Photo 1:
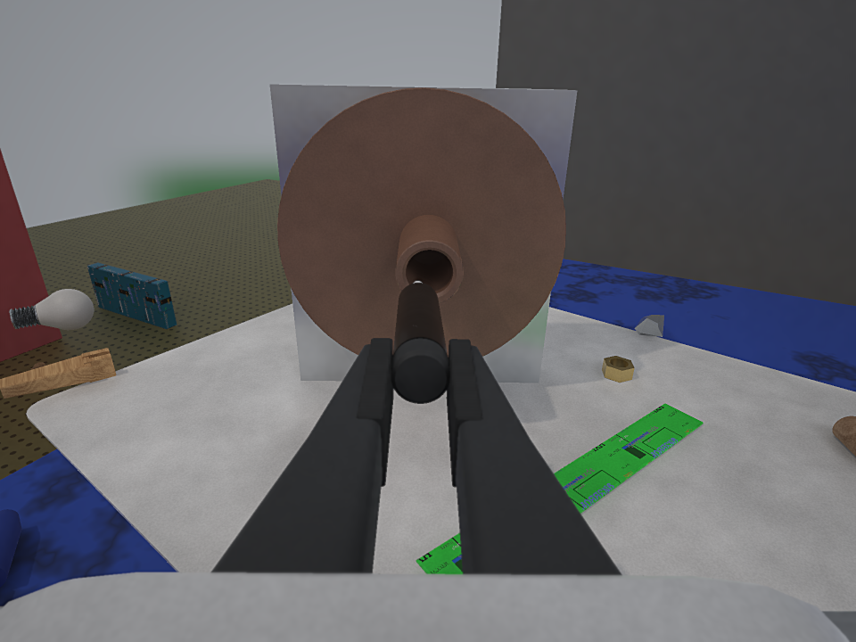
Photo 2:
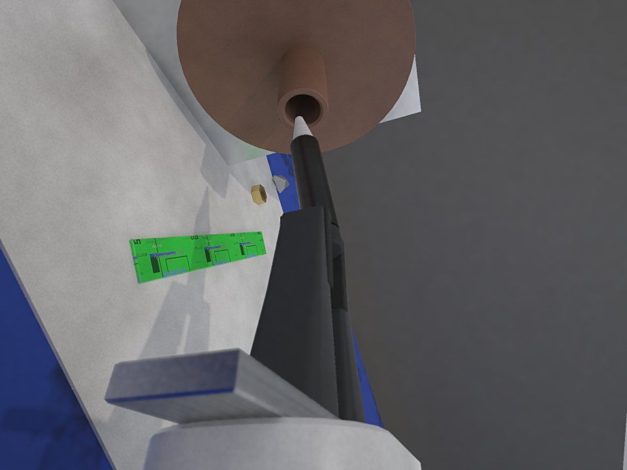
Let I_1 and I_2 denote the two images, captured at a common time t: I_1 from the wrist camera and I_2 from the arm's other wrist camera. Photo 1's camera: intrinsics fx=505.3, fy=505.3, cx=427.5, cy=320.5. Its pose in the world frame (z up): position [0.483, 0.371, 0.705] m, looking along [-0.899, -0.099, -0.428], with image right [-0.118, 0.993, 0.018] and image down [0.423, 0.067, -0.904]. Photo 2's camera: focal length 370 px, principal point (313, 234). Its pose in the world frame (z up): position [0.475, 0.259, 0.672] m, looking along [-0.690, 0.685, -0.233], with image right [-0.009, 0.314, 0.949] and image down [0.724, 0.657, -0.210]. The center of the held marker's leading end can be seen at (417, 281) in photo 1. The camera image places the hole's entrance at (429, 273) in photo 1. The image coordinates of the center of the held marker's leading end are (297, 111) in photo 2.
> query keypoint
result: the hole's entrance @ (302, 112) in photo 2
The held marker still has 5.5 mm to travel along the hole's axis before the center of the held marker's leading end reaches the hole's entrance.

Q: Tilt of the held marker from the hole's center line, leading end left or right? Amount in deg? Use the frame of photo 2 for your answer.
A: 6° left

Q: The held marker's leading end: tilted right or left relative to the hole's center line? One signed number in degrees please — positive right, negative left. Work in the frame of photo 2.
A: -6

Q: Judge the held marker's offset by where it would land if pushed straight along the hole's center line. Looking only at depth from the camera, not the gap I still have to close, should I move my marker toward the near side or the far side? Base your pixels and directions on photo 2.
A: Toward the far side.

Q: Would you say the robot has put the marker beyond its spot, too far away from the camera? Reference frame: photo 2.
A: No

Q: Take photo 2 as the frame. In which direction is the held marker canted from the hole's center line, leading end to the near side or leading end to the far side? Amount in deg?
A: 1° to the far side

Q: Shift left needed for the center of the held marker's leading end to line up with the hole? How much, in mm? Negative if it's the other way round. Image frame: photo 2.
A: -3
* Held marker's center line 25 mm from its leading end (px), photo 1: (418, 299)
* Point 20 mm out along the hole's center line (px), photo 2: (303, 135)
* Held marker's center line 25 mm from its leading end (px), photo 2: (303, 141)
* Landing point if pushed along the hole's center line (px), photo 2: (297, 105)
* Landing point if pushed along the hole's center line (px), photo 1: (417, 276)

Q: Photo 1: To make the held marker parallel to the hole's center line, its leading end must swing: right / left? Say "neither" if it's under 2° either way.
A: neither
